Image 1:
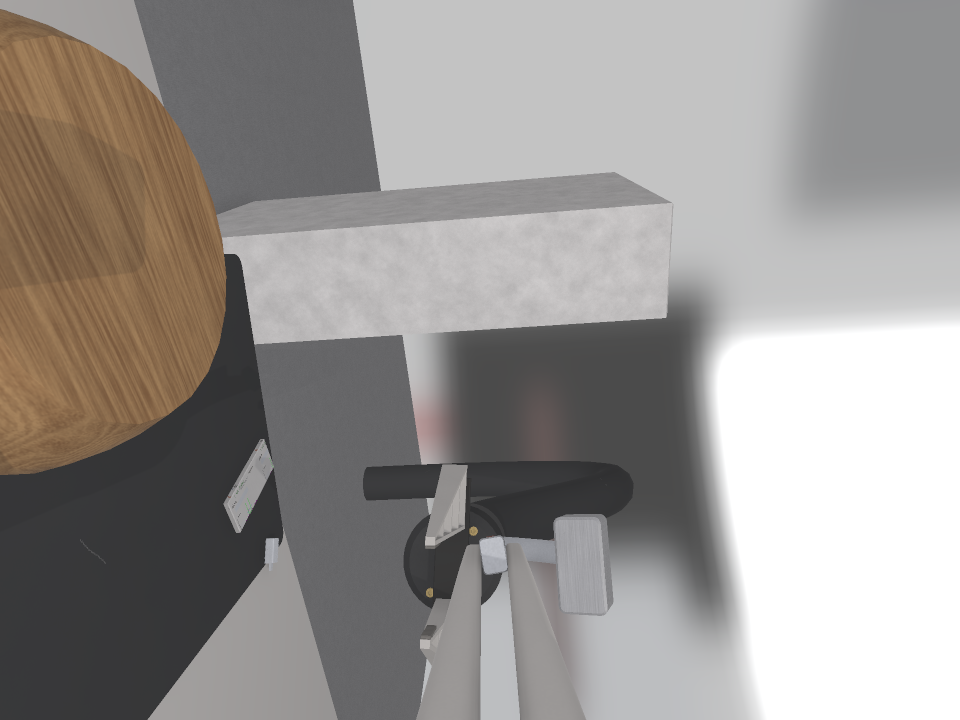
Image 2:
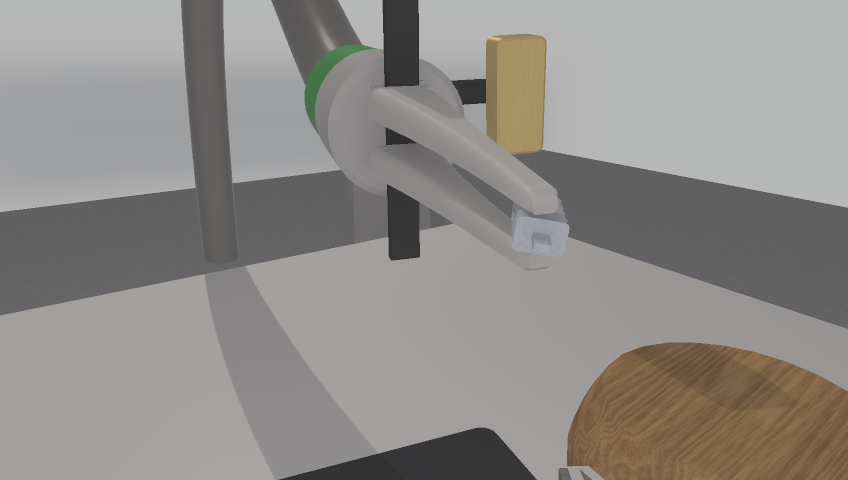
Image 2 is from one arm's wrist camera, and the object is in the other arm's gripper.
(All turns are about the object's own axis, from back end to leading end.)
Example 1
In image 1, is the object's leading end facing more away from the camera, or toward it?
Away
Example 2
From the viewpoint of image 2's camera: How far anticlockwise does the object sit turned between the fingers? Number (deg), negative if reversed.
-7
